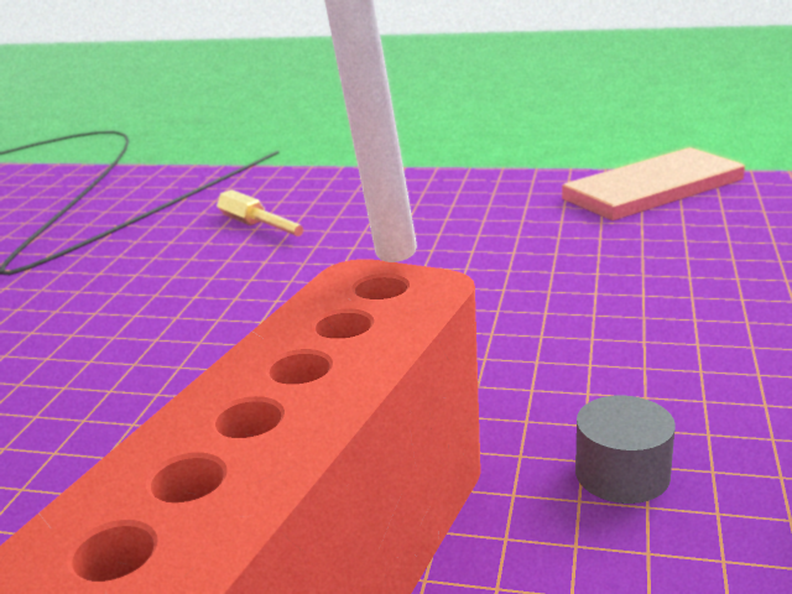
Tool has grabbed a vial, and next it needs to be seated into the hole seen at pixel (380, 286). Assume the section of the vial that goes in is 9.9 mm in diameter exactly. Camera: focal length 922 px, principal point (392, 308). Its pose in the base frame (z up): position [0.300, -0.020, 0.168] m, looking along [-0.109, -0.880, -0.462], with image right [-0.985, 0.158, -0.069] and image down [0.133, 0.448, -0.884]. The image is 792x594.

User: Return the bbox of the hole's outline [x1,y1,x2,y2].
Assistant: [354, 274, 406, 298]

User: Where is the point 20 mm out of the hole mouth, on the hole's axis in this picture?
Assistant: (373, 204)

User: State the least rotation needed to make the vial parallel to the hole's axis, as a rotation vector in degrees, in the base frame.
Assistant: [4, -6, 0]

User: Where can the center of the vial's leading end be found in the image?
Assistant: (396, 252)

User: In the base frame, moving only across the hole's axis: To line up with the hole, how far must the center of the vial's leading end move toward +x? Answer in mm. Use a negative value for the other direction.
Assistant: 5

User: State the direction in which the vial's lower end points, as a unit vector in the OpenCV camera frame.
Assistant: [0.17, 0.83, 0.53]

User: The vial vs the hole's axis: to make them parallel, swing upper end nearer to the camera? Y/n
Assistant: No

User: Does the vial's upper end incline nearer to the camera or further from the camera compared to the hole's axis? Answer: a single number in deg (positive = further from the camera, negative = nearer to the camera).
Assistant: -5

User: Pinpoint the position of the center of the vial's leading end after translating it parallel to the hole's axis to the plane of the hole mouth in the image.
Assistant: (397, 267)

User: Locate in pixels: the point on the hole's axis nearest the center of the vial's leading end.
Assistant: (379, 270)

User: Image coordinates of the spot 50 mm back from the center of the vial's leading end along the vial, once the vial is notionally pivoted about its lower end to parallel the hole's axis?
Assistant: (380, 36)

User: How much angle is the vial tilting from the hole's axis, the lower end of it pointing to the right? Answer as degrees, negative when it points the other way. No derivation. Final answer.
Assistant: 6

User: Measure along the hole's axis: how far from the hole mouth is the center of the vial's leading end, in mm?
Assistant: 4 mm

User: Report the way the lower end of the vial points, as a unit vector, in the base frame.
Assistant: [-0.11, -0.07, -0.99]

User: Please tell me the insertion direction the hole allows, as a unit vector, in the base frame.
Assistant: [0.00, 0.00, -1.00]

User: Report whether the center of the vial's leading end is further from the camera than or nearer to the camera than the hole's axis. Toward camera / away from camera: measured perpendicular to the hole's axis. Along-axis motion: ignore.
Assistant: Further

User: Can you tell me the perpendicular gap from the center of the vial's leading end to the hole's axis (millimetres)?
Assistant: 10 mm
